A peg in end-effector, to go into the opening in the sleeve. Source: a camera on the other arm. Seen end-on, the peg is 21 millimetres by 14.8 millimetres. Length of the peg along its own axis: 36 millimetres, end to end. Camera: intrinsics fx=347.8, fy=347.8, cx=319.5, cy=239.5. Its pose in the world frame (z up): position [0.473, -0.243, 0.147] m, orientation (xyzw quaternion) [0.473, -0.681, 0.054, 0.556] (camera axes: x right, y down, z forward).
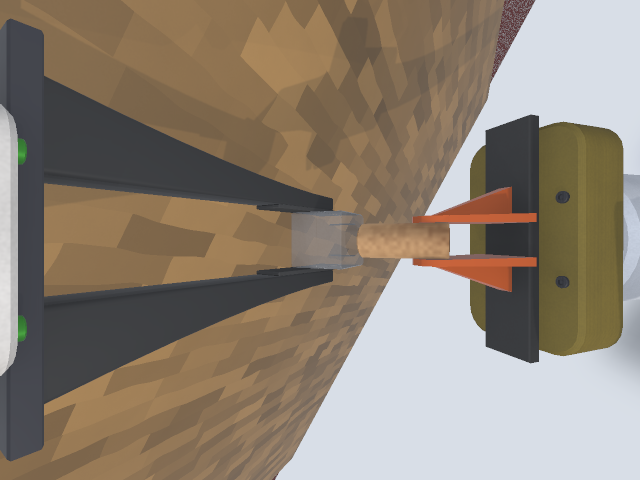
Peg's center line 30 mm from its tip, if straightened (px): [434, 240]
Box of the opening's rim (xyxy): [345, 223, 360, 256]
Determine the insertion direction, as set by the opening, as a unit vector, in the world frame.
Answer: [-0.35, 0.28, -0.89]
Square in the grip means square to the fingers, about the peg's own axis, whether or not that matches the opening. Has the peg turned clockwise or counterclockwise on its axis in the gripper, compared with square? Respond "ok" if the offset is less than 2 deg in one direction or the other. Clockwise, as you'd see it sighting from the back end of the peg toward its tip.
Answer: ok
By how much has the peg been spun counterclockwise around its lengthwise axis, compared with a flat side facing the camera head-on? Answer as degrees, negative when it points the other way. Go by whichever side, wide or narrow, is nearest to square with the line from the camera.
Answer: +1.2
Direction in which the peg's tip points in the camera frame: [-0.93, 0.00, 0.36]
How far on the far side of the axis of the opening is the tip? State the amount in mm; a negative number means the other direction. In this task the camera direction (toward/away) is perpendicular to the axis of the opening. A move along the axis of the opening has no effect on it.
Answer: -5.0
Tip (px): [362, 240]
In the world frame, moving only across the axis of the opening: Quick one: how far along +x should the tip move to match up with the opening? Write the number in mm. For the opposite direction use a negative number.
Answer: -2.8
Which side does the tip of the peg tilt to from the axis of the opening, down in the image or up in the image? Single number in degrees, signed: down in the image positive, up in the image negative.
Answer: -0.1
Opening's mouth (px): [353, 240]
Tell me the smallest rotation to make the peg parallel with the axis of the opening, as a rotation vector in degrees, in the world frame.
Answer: [-2, 2, 1]
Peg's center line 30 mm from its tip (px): [434, 240]
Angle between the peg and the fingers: 42.1 deg
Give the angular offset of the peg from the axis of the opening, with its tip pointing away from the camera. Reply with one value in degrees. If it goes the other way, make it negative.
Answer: -3.2
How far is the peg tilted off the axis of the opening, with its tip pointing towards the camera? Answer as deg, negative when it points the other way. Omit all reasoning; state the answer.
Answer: +3.2
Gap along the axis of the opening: 5.9 mm
